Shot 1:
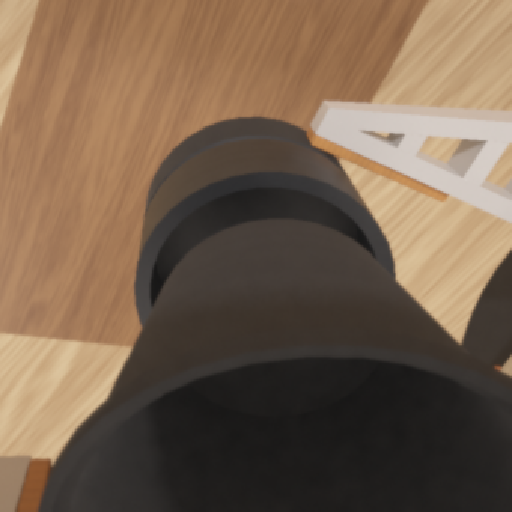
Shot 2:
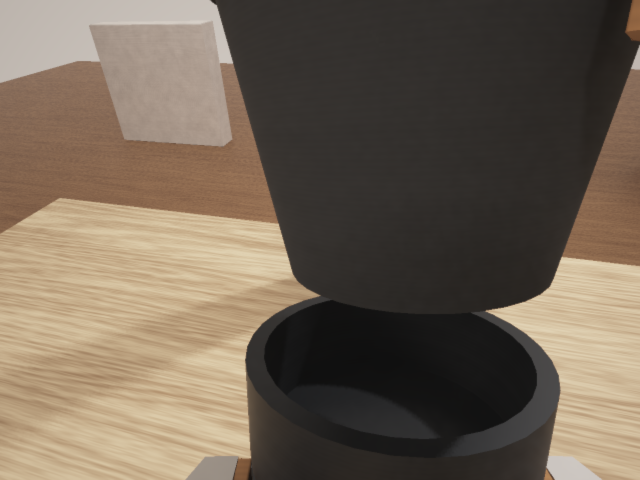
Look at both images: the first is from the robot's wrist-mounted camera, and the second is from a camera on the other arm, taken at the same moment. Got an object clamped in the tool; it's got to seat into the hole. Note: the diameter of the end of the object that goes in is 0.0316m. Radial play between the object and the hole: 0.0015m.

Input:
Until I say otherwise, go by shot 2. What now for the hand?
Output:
Swing the object's back end 3 degrees to the right, pivoting on its leading end. Move the object 2 mm to the left and 1 mm nearer to the camera. Then push it straight in.
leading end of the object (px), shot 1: [275, 324]
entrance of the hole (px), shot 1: [264, 293]
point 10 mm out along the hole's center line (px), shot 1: [272, 333]
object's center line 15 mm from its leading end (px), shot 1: [288, 408]
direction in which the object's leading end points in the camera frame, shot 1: [0.04, -0.38, 0.92]
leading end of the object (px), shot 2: [414, 261]
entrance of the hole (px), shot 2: [393, 346]
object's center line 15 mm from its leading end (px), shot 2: [416, 142]
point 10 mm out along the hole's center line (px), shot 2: [397, 276]
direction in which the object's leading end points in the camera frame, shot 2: [0.04, 0.96, 0.27]
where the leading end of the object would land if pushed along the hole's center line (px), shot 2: [409, 342]
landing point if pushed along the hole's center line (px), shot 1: [265, 278]
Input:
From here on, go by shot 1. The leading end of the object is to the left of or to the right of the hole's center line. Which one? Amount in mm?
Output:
1 mm right
